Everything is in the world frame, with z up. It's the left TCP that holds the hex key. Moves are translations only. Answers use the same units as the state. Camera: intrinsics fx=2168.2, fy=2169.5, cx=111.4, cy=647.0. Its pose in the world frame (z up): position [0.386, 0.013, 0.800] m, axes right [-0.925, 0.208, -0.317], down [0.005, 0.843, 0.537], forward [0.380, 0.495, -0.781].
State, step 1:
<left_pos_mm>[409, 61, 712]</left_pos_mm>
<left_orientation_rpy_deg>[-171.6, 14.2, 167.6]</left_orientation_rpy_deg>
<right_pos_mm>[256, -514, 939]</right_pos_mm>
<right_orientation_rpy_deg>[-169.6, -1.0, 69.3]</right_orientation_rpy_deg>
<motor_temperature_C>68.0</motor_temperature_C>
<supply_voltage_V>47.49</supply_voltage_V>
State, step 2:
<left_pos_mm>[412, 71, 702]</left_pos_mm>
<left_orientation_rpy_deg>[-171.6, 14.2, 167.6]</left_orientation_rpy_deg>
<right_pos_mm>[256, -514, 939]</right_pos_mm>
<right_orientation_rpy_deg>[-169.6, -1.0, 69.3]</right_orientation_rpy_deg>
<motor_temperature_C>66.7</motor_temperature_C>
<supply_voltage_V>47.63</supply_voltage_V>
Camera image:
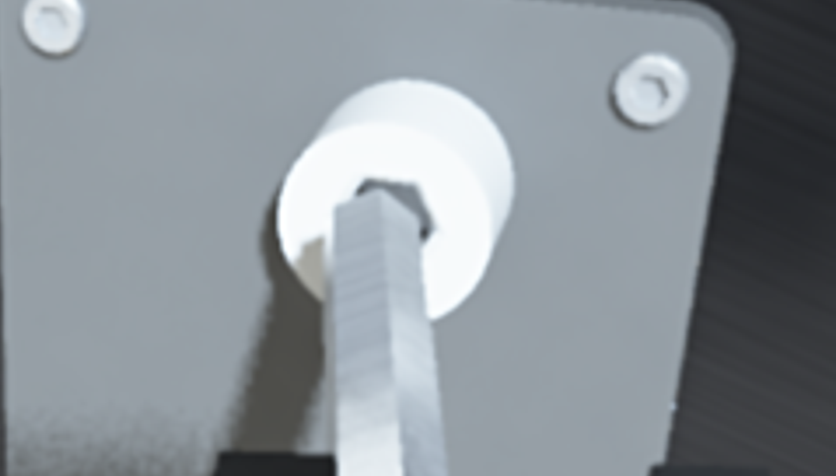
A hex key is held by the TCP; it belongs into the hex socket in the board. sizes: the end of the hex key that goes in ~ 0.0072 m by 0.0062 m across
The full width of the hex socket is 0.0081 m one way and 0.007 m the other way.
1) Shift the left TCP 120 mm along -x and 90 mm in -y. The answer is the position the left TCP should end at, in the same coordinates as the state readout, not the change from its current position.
[292, -19, 702]

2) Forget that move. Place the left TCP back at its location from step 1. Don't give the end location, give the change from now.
[-3, -10, 10]
